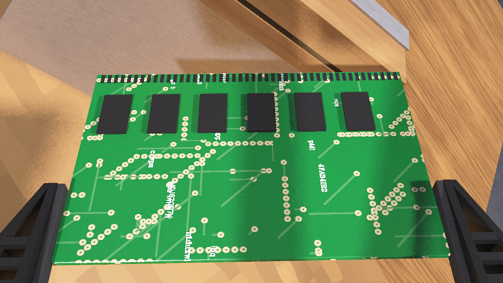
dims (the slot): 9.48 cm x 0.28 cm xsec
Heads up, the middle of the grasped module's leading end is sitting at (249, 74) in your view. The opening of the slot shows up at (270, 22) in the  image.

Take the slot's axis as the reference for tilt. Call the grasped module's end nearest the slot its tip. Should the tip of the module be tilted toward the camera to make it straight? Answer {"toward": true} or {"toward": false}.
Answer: {"toward": true}
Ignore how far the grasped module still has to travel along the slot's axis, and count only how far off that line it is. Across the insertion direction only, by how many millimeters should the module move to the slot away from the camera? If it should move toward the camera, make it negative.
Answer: +1.1 mm
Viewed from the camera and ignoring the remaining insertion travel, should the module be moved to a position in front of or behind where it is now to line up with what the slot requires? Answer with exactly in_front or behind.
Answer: behind
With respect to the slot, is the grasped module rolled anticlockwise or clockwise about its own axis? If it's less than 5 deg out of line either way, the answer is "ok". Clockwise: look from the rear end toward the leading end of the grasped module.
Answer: anticlockwise
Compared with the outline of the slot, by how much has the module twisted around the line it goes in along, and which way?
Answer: Anticlockwise, 41°.
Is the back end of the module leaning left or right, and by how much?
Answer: Right, 7°
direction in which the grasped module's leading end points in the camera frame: [-0.03, -0.78, 0.63]
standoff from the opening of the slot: 24.2 mm
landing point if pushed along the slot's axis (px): (258, 18)
